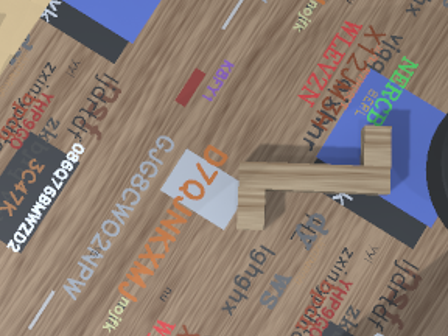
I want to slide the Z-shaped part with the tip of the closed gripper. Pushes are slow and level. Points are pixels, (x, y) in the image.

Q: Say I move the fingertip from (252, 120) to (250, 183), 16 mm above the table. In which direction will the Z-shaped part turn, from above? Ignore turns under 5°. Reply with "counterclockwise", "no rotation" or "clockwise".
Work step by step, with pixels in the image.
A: In the image, it goes mostly down.
The center of mass is at (313, 178).
The push's line passes left of the center of mass.
Pushing down, left of the center of mass, turns it counterclockwise.
Answer: counterclockwise
